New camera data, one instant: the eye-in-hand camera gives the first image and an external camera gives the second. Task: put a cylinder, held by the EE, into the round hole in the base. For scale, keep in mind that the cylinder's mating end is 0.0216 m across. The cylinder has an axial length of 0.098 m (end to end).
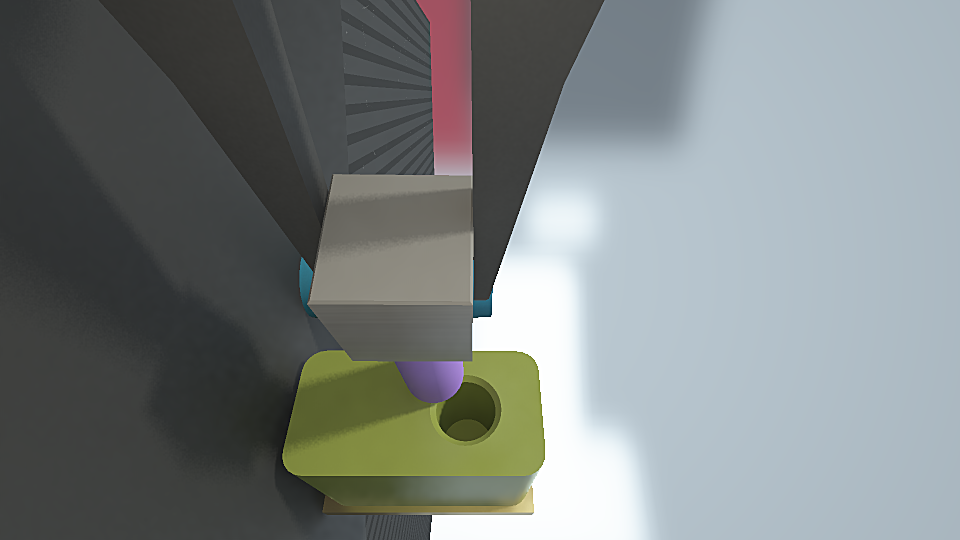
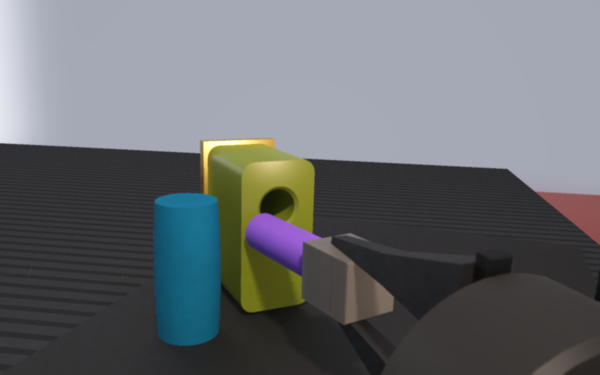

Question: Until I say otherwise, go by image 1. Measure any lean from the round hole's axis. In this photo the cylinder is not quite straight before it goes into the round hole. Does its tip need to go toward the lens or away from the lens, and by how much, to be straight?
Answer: Toward the lens, 7.6°

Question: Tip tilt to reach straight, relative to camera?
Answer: 7.6° toward the camera.

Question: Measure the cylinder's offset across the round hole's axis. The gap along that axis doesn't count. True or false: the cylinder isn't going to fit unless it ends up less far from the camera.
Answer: True

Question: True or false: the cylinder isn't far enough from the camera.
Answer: False

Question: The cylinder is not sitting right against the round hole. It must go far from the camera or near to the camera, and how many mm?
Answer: Near to the camera, by 13.7 mm.

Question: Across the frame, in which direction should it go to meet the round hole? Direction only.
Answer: right

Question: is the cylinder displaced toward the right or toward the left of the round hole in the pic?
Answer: toward the left

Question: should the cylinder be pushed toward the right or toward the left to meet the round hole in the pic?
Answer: toward the right
